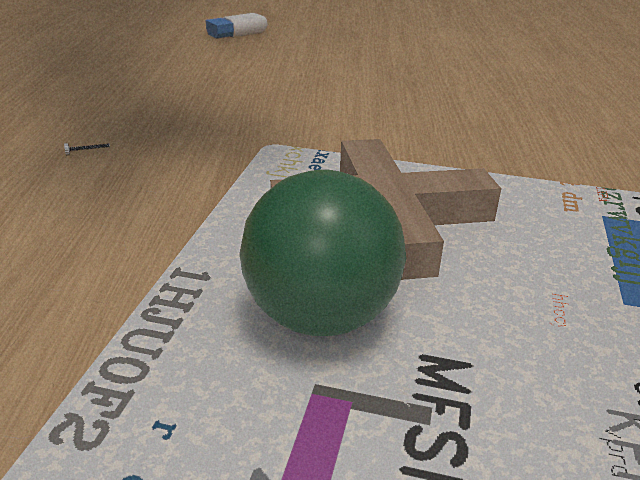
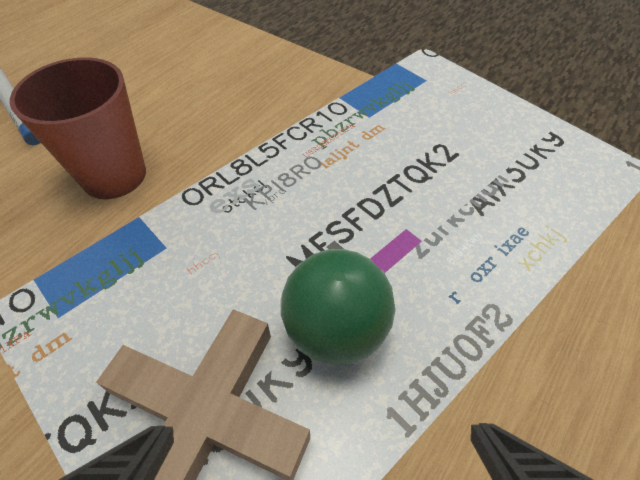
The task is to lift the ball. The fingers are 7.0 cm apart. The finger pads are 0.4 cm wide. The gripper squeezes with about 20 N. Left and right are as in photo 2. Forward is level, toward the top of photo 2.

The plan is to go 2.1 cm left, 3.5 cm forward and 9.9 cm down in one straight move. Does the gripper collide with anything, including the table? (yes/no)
no
